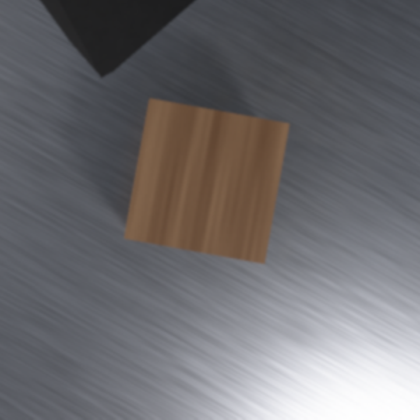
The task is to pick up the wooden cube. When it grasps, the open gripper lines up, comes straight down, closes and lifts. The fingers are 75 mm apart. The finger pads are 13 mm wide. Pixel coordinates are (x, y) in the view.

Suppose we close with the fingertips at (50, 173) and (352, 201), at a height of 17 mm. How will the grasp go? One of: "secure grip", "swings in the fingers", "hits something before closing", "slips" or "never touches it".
secure grip
